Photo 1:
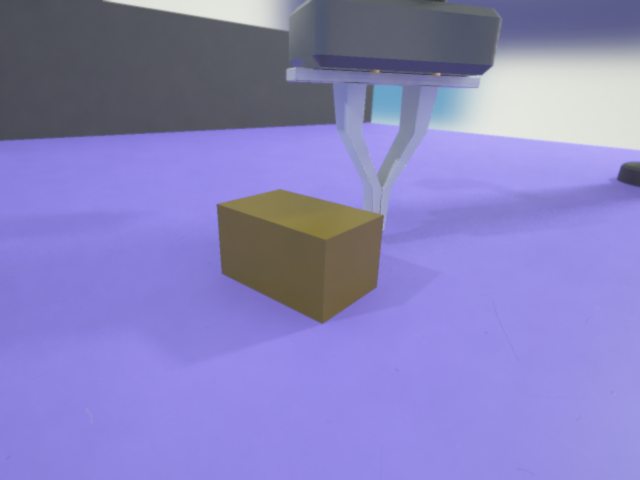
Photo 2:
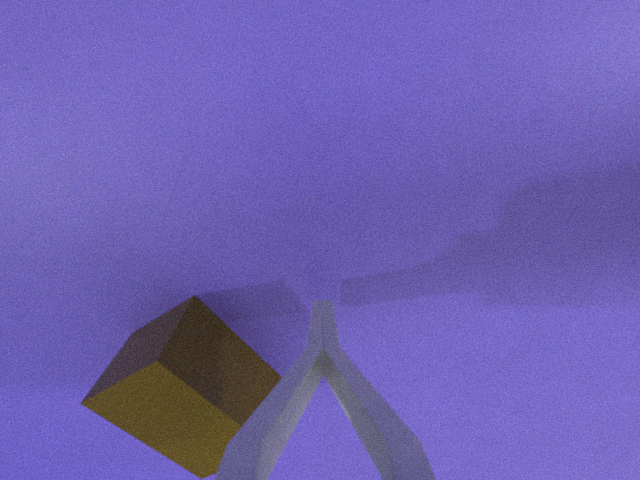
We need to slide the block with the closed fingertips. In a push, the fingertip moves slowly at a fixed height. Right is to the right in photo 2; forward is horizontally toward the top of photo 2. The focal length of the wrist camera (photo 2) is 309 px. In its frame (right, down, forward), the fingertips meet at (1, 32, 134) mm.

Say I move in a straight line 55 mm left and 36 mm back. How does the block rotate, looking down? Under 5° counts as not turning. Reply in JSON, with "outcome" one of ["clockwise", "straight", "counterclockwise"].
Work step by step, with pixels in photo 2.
The push goes from (322, 313) to (209, 370).
In photo 2, it goes mostly left.
The center of mass is at (198, 388). Projected to the push's height, it's at (203, 374).
The push's line passes through the center of mass.
Pushing left, through the center of mass, slides it with almost no turn.
Answer: {"outcome": "straight"}

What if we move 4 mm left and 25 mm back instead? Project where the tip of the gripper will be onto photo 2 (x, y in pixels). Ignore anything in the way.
(314, 355)

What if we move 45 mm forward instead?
(323, 219)
